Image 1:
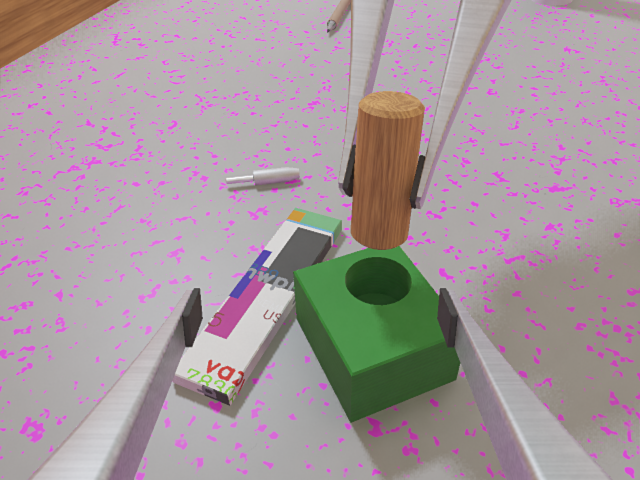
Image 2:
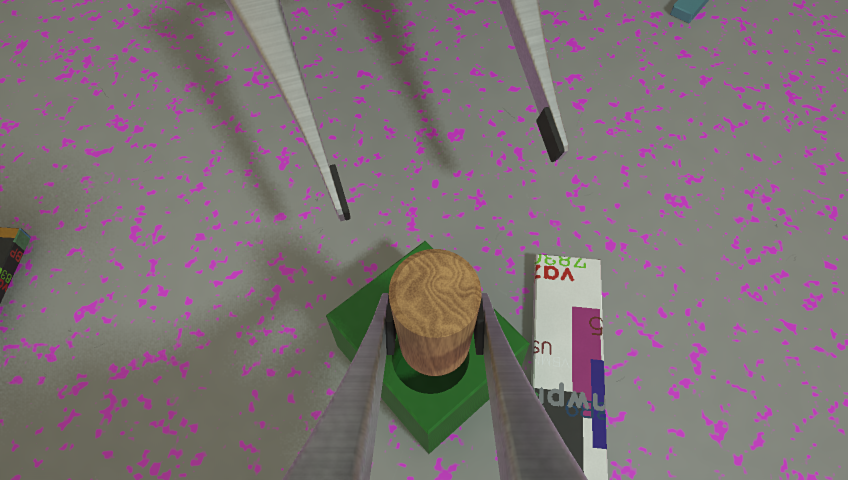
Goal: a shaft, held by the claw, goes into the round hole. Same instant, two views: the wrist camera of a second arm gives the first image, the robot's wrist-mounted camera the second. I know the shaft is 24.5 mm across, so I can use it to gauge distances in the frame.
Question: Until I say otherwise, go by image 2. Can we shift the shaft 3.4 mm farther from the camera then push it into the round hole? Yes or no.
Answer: No. Swing the shaft's back end 9 degrees farther from the camera, pivoting on its tip. Then make that move, and slide it straight in.
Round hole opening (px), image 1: (378, 280)
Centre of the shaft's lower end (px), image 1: (378, 235)
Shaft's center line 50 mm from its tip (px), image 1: (389, 125)
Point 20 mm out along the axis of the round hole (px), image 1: (380, 247)
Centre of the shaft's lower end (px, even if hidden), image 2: (434, 341)
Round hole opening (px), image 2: (430, 355)
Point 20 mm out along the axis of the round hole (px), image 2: (430, 336)
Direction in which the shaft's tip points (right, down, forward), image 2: [0.00, 0.38, 0.93]
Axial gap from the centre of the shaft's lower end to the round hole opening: 23.2 mm
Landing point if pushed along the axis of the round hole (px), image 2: (434, 364)
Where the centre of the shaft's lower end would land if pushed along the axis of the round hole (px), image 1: (376, 274)
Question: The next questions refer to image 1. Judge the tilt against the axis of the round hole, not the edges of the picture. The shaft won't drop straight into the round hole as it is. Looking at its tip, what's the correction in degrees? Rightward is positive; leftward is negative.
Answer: +2°
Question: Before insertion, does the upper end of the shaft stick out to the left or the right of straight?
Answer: right
